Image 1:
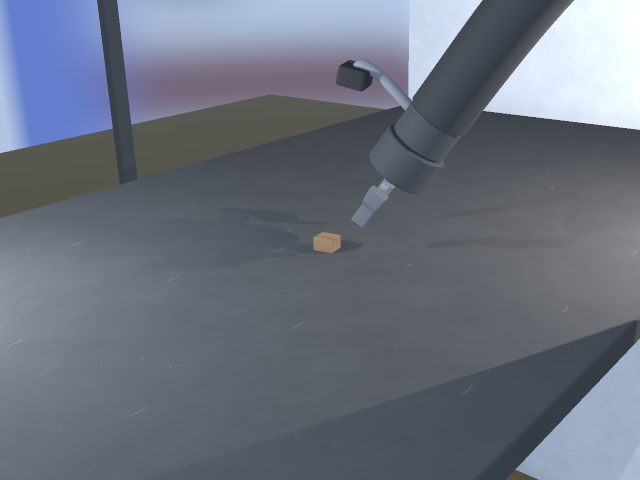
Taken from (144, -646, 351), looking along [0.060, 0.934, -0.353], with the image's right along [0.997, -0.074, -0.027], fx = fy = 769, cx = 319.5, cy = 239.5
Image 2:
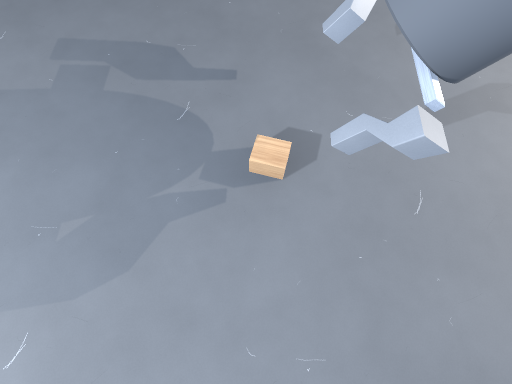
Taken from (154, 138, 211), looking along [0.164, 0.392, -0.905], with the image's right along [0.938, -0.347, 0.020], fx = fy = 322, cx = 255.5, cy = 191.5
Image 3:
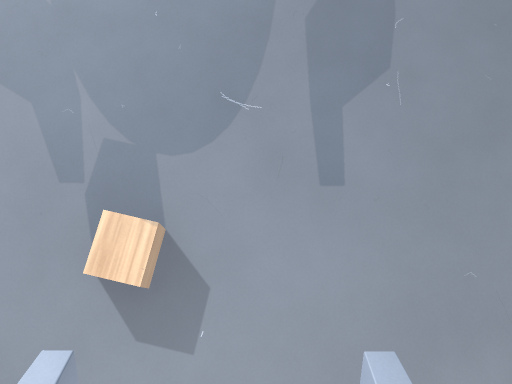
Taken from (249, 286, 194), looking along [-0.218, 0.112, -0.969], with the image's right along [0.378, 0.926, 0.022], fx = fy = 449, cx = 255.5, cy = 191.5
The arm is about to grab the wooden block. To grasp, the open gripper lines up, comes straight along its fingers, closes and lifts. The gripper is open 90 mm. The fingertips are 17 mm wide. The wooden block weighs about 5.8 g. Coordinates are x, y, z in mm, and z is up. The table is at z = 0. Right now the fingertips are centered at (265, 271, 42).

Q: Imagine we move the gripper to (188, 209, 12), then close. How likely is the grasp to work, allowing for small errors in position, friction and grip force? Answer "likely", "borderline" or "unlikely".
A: unlikely

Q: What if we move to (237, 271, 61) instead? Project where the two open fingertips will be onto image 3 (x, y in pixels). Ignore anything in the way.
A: (24, 286) and (336, 288)

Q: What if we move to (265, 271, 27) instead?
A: (92, 365) and (350, 366)
